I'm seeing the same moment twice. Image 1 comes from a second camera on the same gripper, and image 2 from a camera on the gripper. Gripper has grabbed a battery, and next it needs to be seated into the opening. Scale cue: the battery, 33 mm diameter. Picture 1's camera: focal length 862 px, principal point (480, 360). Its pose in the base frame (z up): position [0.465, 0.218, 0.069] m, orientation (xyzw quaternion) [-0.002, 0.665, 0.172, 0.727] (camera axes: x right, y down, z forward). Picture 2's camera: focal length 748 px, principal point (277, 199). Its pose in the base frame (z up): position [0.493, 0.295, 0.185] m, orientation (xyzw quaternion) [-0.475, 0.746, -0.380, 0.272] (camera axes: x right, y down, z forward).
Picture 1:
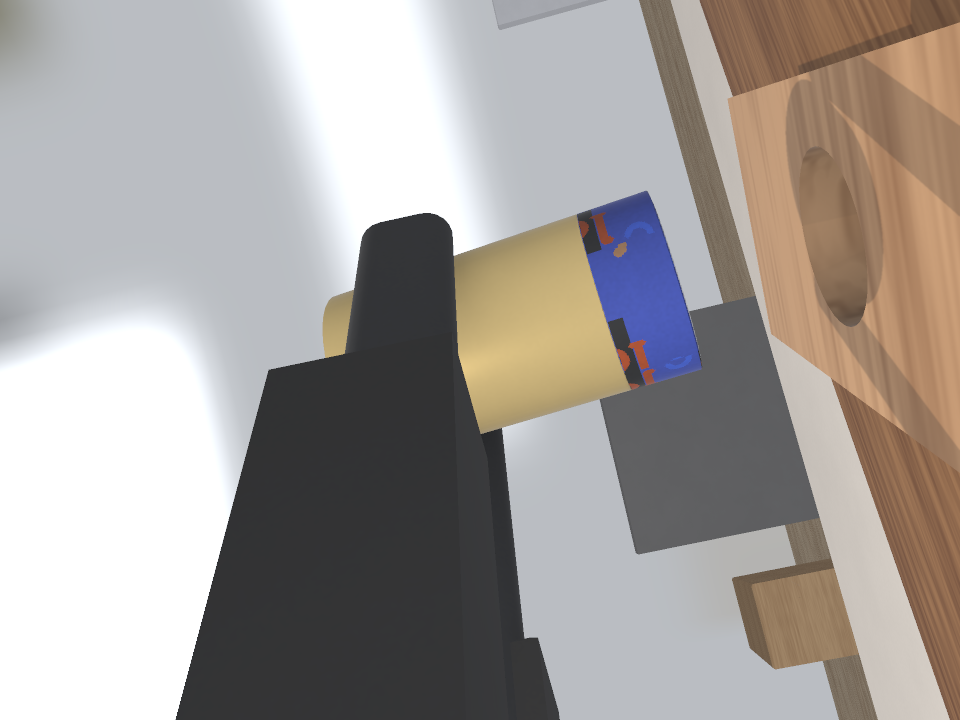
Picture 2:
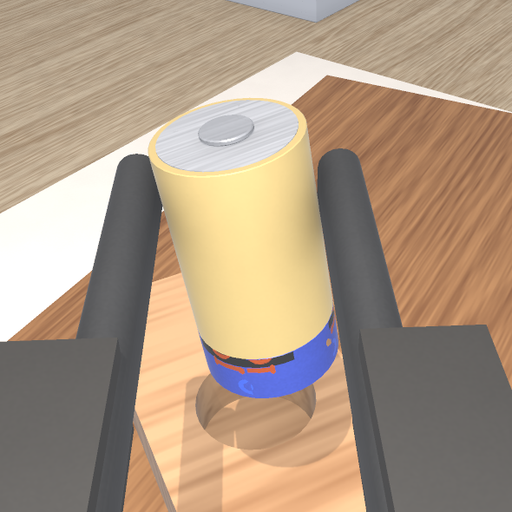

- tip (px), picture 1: (675, 279)
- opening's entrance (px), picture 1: (830, 237)
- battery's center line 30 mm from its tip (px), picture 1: (515, 330)
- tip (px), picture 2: (272, 348)
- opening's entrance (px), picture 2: (255, 399)
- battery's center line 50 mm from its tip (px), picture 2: (236, 178)
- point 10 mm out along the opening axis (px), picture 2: (253, 374)
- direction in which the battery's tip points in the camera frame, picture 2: [0.15, 0.83, 0.54]
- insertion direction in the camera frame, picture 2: [0.04, 0.83, 0.56]
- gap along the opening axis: 30.9 mm
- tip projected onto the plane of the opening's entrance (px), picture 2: (278, 429)
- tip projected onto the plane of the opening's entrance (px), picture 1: (853, 237)

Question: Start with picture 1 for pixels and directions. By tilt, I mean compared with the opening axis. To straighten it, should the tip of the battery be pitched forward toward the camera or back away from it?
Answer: The tip should be pitched back away from the camera.

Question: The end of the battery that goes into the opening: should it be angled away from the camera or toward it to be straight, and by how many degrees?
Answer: Away from the camera, 5°

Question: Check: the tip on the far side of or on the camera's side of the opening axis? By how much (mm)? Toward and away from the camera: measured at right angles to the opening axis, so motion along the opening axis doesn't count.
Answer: camera's side, 12.4 mm
